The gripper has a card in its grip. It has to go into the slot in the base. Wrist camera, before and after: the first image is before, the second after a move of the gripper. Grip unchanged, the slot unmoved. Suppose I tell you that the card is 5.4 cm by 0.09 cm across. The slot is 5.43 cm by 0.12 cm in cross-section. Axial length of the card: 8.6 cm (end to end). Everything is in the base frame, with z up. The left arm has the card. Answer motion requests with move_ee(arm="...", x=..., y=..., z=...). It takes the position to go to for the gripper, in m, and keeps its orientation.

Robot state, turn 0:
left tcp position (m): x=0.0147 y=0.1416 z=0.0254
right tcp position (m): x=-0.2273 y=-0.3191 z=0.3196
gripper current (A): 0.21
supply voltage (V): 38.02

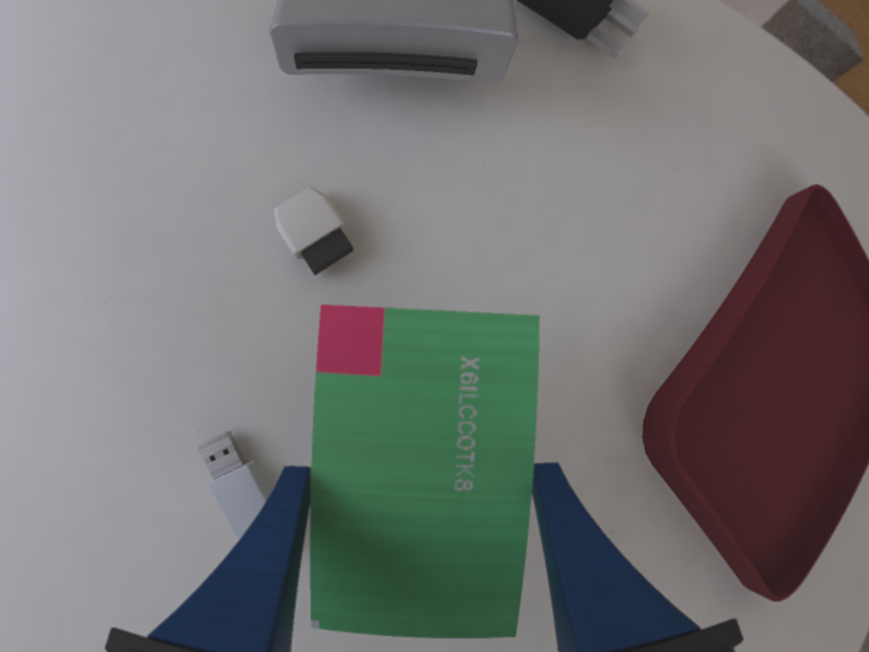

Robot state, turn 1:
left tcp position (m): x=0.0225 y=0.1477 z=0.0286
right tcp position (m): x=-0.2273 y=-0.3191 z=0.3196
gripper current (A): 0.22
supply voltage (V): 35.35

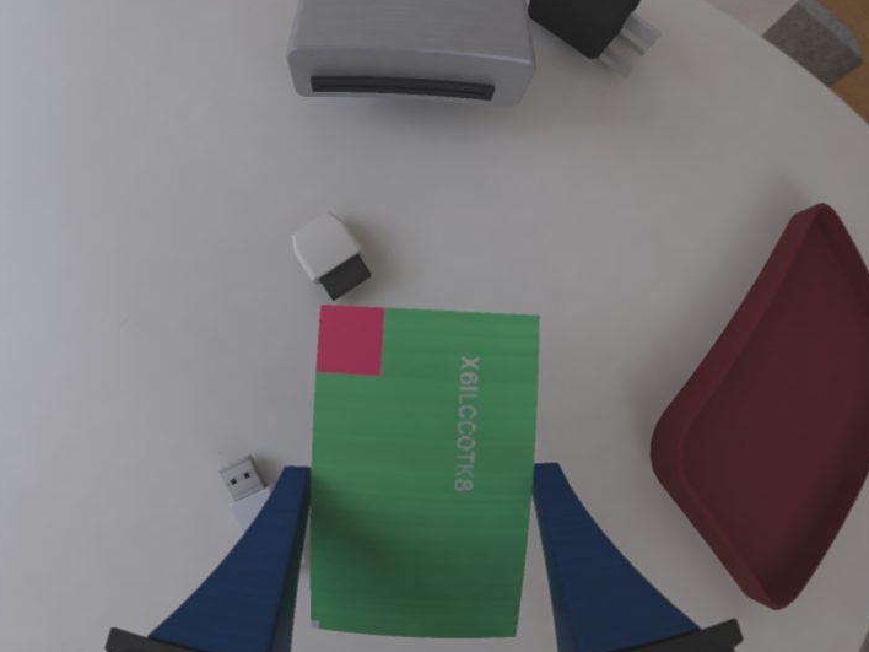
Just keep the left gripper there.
move_ee(arm="left", x=0.0225, y=0.1477, z=0.0286)

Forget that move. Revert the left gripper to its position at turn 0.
move_ee(arm="left", x=0.0147, y=0.1416, z=0.0254)
